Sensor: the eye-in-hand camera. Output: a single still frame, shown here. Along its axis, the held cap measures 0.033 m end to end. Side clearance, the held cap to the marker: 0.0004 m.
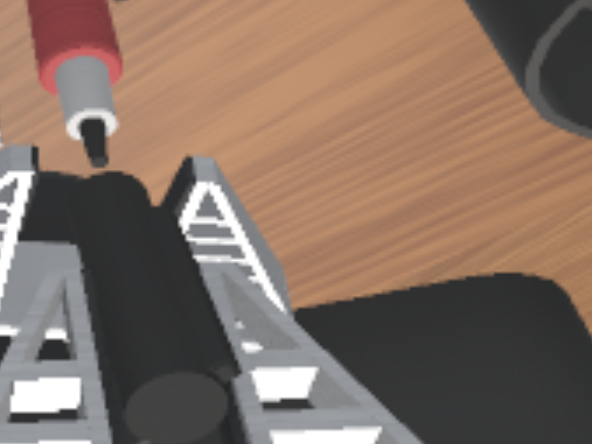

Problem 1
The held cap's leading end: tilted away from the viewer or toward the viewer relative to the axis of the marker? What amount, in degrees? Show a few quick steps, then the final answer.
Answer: If it were straight, the held cap would be seen about 56° from end-on
It's seen about 43° from end-on
Its tail end leans 56 - 43 = 13° toward the viewer, so its leading end points away from the viewer
Answer: 13° away

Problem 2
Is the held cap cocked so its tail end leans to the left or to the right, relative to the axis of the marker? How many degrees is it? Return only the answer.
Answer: 5° right
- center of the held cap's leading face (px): (107, 202)
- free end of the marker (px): (99, 163)
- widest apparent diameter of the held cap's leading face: 82 px
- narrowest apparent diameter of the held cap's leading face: 63 px
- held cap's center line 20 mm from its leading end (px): (145, 317)
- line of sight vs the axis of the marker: 54°
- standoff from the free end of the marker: 8.4 mm
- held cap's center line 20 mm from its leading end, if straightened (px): (136, 344)
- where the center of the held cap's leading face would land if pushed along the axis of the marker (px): (97, 152)
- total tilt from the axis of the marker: 14°
